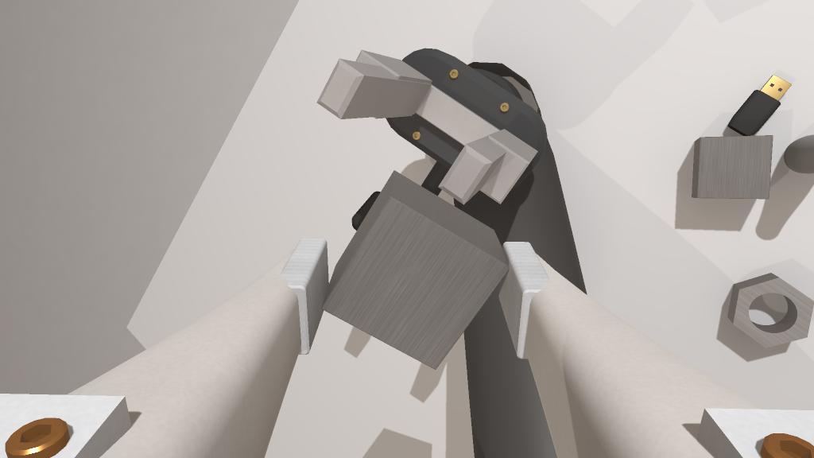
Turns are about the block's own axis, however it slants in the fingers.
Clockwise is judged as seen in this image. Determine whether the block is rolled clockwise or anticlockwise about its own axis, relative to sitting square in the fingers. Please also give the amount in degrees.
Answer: 31 degrees clockwise
